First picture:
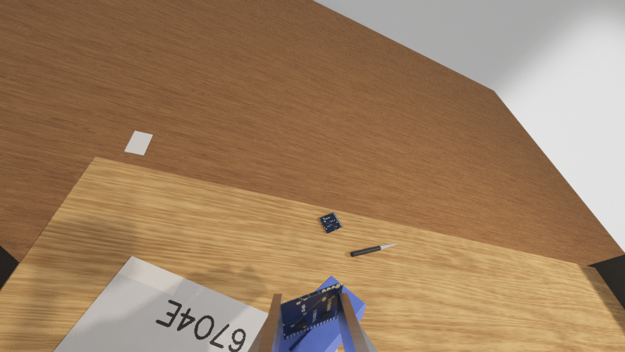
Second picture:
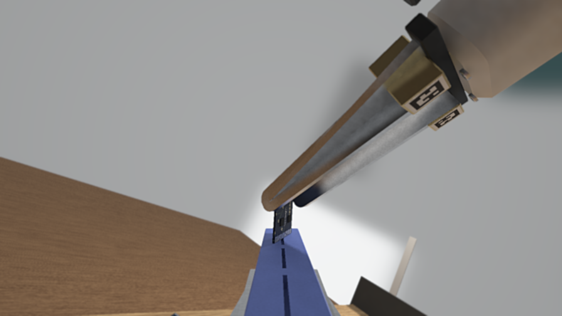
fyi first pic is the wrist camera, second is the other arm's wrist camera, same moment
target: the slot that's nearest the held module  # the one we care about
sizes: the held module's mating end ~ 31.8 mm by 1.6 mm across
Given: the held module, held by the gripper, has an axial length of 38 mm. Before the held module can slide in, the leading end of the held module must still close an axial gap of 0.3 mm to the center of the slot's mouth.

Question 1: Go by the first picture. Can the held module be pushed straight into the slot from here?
No. Tilt the held module's back end 3.4° away from the camera, pivoting on its leading end. Roll it 24.1° counterclockwise, as seen from its back end. Then slide it straight in.
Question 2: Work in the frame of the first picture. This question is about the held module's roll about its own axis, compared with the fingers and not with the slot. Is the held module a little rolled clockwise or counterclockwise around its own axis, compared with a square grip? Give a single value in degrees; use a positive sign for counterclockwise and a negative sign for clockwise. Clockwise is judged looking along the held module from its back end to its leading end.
20.0
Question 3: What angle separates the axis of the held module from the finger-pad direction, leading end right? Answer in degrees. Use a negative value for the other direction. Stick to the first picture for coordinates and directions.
-0.3
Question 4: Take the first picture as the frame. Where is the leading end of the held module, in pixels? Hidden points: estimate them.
(310, 327)
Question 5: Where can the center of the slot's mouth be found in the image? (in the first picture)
(310, 327)
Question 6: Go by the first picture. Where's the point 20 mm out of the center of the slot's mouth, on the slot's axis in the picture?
(310, 309)
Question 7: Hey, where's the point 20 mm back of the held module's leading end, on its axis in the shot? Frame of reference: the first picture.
(311, 311)
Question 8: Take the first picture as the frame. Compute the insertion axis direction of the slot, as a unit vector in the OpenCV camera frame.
[-0.01, 0.82, 0.57]
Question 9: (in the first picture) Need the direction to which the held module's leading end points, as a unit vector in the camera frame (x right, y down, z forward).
[-0.03, 0.79, 0.62]
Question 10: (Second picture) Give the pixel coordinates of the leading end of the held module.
(282, 237)
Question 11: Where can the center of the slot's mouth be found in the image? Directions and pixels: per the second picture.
(282, 238)
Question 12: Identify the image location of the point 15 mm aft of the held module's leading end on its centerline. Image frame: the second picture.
(283, 216)
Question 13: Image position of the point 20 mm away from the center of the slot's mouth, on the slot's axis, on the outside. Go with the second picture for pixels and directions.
(282, 210)
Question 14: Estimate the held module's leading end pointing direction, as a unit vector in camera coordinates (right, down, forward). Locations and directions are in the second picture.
[-0.06, 1.00, -0.06]
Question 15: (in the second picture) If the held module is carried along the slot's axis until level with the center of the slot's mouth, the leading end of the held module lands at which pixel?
(282, 238)
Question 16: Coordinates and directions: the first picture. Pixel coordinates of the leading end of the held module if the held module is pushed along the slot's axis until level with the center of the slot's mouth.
(310, 328)
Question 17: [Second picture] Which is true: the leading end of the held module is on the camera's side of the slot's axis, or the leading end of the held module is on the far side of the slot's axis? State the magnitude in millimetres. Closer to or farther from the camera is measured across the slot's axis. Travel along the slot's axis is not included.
0.0 mm
